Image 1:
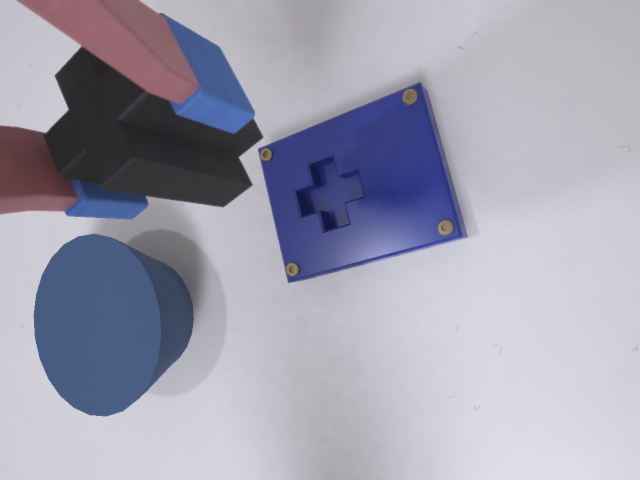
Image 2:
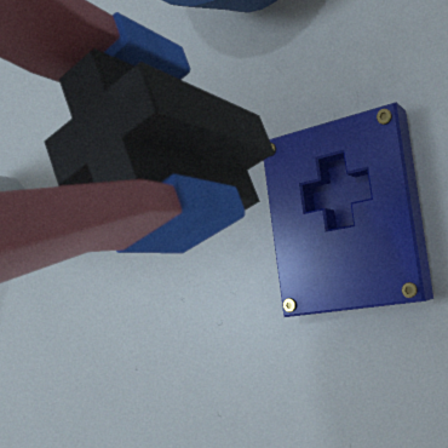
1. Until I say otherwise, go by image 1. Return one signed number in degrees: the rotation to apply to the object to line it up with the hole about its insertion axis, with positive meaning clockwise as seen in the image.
16

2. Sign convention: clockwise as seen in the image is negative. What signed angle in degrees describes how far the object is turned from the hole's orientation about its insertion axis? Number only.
16

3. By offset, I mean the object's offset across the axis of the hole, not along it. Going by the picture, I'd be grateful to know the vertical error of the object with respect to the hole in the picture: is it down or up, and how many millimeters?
Up, 4.2 mm

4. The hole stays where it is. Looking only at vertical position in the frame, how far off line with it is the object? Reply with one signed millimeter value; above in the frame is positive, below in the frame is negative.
+4.2 mm
